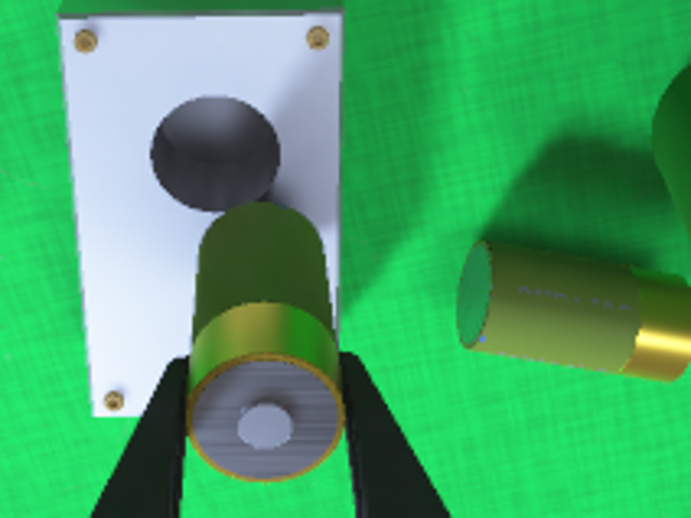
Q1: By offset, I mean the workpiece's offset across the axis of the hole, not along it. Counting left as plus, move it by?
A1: 9.7 mm

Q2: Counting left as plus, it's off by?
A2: -9.7 mm

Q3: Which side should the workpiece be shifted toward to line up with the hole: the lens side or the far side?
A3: the lens side
